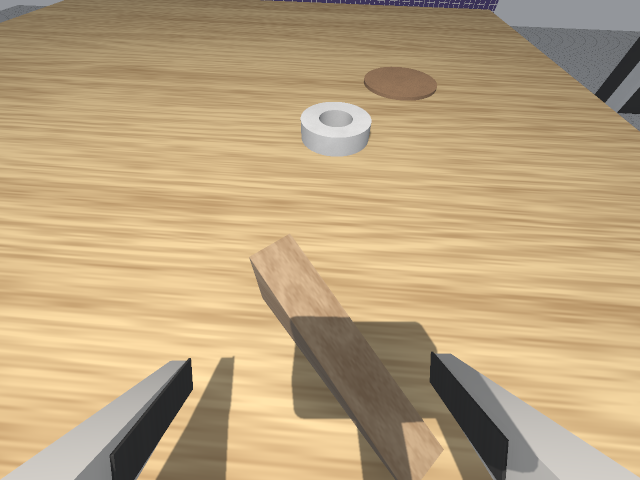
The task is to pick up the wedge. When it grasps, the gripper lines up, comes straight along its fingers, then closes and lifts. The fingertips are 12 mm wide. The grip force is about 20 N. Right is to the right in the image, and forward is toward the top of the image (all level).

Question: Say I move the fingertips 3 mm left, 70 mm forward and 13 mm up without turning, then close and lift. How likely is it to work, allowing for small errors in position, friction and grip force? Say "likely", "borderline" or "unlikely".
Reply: unlikely

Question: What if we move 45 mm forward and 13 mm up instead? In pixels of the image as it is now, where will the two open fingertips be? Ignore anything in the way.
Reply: (212, 250) and (413, 247)
